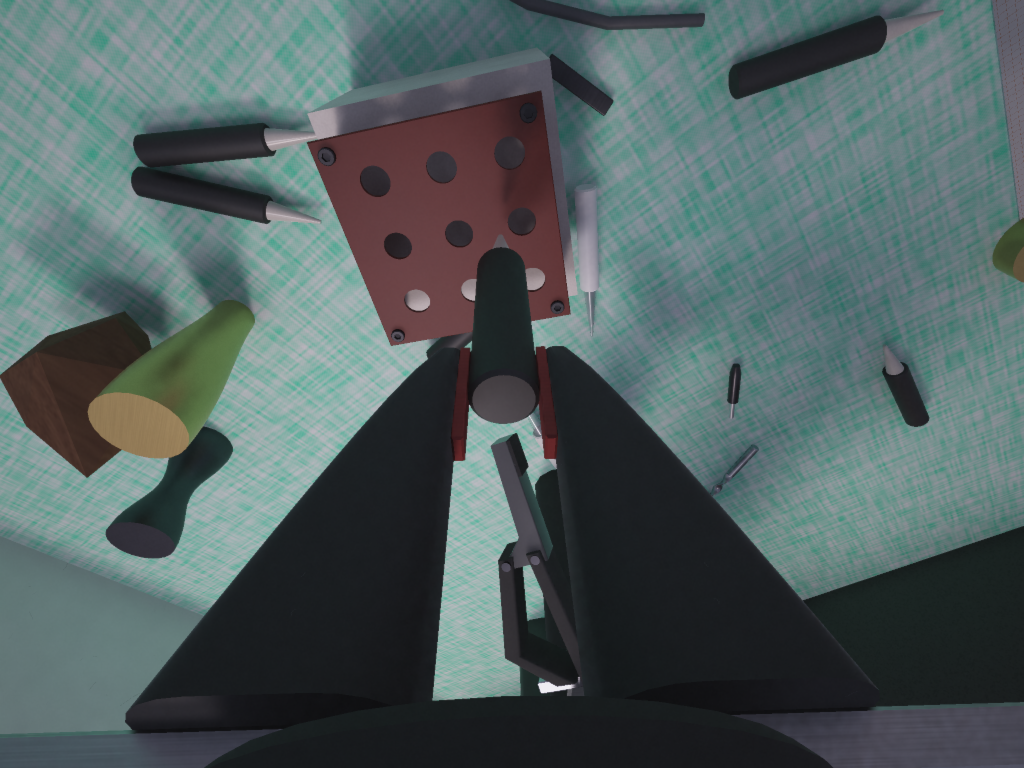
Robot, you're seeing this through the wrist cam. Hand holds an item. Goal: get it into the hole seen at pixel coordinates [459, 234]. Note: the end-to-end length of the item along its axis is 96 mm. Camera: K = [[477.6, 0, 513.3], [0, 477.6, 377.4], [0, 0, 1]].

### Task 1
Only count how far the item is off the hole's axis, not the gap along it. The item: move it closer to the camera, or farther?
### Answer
Farther

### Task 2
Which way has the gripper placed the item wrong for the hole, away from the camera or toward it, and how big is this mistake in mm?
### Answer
Toward the camera, 4.5 mm.

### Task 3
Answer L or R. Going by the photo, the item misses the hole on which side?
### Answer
R
